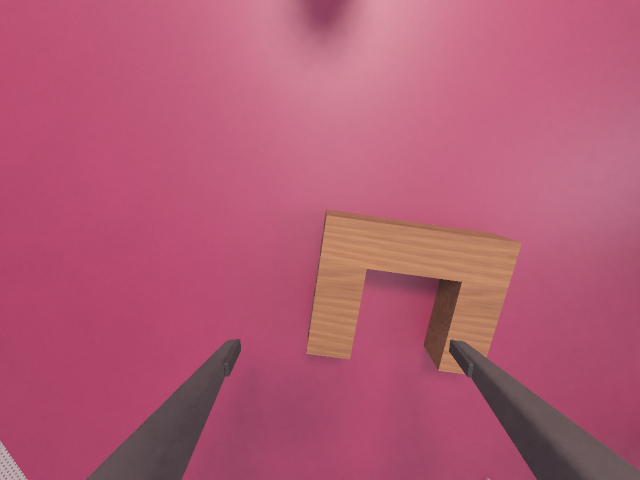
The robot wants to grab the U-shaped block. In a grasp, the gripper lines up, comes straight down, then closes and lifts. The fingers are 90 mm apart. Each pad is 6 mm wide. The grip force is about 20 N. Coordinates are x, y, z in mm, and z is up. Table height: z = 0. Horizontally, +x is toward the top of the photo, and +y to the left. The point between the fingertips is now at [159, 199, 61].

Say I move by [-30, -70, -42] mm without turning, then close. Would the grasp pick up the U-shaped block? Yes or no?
Yes
